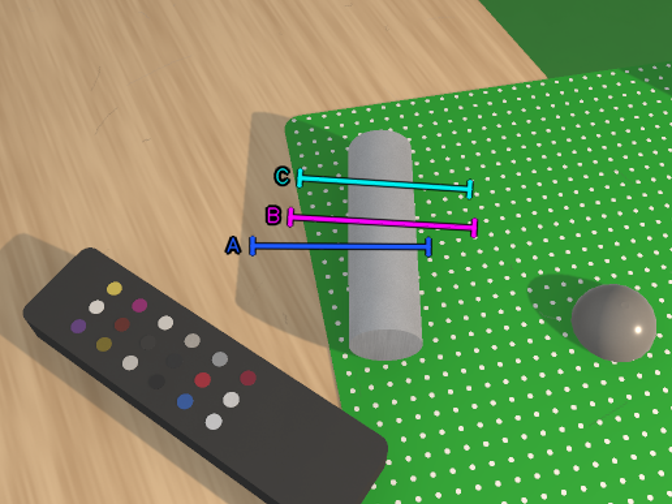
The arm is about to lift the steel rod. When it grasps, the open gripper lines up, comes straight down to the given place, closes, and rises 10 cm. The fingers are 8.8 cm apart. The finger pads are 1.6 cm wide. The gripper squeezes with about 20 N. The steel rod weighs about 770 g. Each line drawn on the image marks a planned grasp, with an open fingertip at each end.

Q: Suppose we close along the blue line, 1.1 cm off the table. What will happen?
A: It's held firmly, and lifts cleanly.
